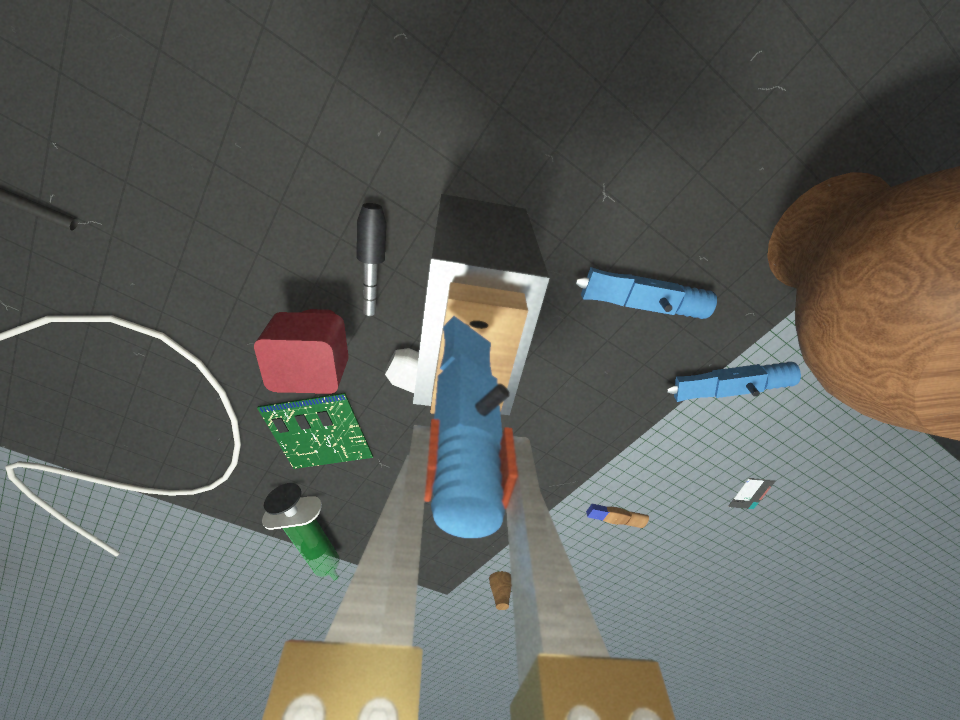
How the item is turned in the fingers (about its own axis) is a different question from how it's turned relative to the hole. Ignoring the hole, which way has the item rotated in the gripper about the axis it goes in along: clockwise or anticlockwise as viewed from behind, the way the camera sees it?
clockwise
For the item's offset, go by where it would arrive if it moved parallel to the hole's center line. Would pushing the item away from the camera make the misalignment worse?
No
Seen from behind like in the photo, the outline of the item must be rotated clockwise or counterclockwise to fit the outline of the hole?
counterclockwise
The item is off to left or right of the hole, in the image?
Left
